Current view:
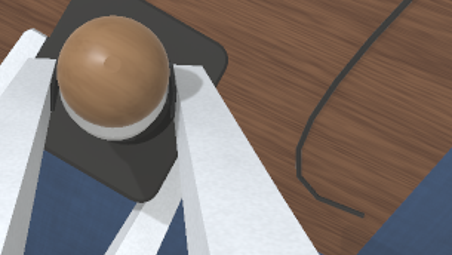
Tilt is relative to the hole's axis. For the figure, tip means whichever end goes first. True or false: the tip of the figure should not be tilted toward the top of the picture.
False

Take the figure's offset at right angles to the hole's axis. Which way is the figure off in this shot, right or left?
It's off to the left.

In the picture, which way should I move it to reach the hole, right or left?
right

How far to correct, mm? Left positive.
-5.2 mm

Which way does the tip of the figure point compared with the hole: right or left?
Right

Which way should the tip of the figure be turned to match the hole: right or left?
Left
